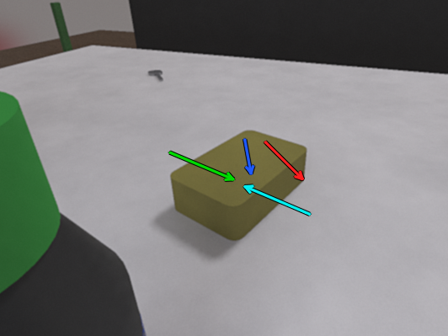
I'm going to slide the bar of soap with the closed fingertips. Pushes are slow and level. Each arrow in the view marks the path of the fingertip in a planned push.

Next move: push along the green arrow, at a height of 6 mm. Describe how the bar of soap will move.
It slides along with almost no turn.
